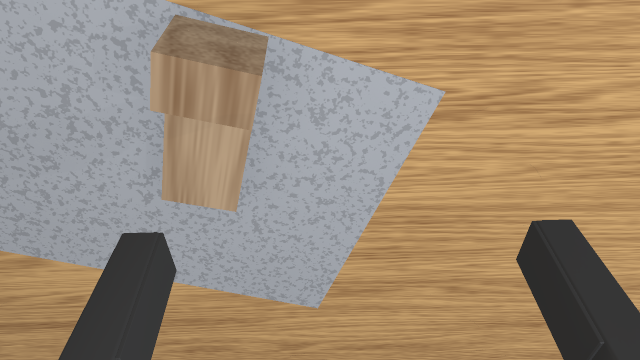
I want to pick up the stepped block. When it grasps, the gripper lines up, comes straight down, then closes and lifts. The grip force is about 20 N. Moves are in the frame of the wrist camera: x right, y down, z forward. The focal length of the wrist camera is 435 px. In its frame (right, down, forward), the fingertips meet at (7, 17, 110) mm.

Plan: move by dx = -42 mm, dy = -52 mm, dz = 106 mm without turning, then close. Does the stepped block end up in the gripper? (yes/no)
no
